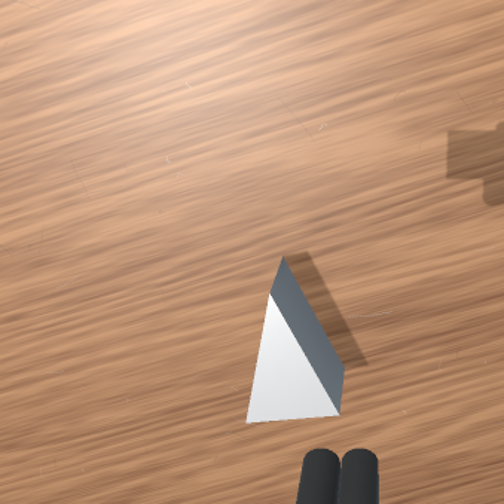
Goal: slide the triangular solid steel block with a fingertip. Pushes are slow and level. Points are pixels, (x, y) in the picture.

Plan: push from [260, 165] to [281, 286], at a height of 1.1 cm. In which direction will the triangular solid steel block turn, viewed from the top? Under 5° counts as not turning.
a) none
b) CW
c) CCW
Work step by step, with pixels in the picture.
In the picture, it goes mostly down.
The center of mass is at [291, 355]. Projected to the push's height, it's at [293, 346].
The push's line passes through the center of mass.
Pushing down, through the center of mass, slides it with almost no turn.
Answer: a
